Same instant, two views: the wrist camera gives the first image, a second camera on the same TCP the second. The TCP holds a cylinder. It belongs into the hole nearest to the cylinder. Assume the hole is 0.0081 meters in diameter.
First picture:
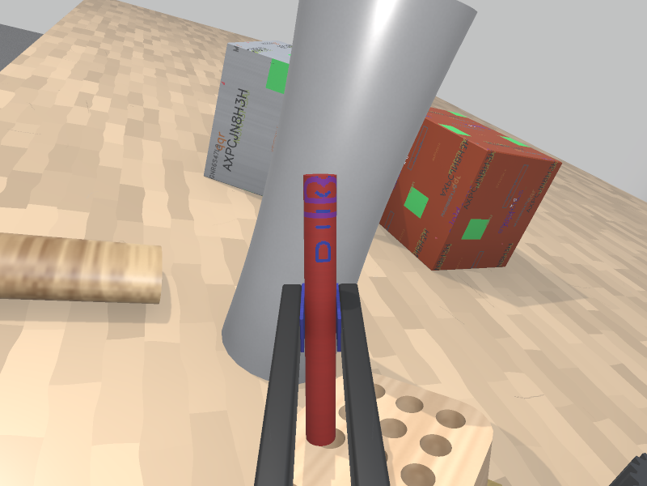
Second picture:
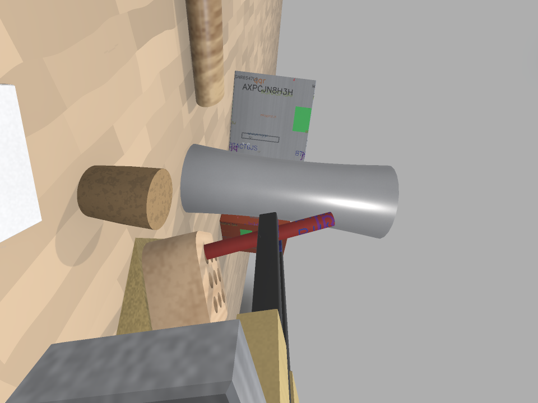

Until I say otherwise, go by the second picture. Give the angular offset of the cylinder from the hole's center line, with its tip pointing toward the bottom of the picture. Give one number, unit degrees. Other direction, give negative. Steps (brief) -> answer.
Tip at (205, 252)
50 mm back along its center line: (299, 227)
If it were straight, that would be at (300, 230)
The difference has a component of 3.0 px toward the top of the picture
At about 1.92 px/mm, that's 3.0 / 1.92 = 1.6 mm
Its rear end leans asin(1.6 / 50) = 2° that way, so its tip points toward the bottom of the picture
Final answer: +2
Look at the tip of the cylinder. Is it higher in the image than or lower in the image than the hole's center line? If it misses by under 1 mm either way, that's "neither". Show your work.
Tip at (205, 252), hole at (206, 256)
Gap along the axis ≈ 0.4 mm
Pushed straight in, it lands at (204, 252)
Its miss has a component of 4.1 px toward the top of the picture
Scale that way ≈ 1.97 px/mm
Offset = 4.1 / 1.97 = 2.1 mm
Final answer: higher
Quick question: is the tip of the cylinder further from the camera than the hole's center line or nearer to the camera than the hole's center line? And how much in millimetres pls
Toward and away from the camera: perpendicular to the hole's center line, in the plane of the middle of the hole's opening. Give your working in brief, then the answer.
The second picture: tip at (205, 252), hole at (206, 256)
The first picture: tip at (320, 436), hole at (330, 437)
Let g be the gap along the axis, d the offset away from the second picture's camera, and s the offset downward in the second picture
s ≈ -2.1 mm
In the second picture it looks 0.1 mm out along the axis: 0.98 g + 0.21 d = 0.1
In the first picture it looks -2.5 mm across the axis (right is positive): 0.52 d + 0.85 s = -2.5
Solving: g = 0.4 mm, d = -1.4 mm
Final answer: nearer, 1.4 mm
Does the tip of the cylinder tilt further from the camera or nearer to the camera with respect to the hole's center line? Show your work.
If it were straight, the cylinder would be seen about 78° from end-on
It's seen about 81° from end-on
Its rear end leans 81 - 78 = 3° further from the camera, so its tip points nearer to the camera
Final answer: nearer
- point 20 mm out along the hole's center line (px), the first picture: (329, 371)
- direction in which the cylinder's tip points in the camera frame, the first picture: [0.00, 0.98, 0.21]
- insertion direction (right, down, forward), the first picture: [0.01, 0.96, 0.27]
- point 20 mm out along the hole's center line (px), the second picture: (244, 247)
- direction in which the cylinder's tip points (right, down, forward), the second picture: [-0.96, 0.24, -0.11]
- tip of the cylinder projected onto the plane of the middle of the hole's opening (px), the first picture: (320, 437)
